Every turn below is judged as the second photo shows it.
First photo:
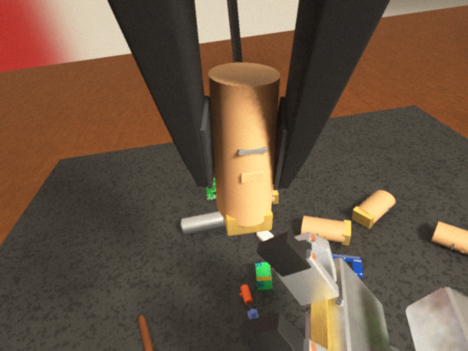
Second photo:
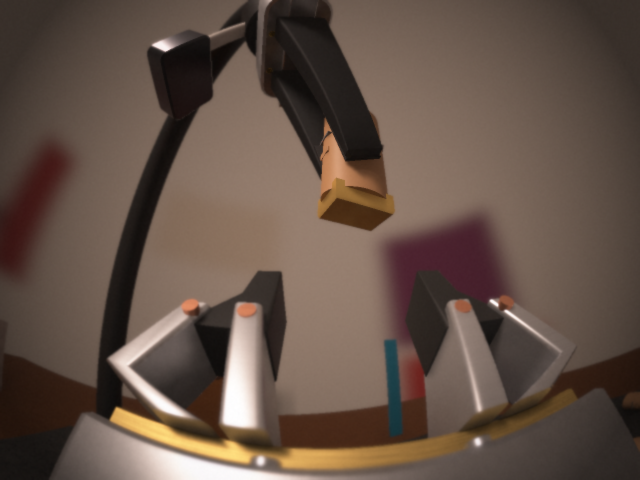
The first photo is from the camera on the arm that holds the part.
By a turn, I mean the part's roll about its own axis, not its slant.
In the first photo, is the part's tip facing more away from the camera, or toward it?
away
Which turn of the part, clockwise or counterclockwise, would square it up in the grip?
counterclockwise
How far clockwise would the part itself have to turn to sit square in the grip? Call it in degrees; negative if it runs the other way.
-11.9
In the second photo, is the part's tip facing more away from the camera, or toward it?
toward
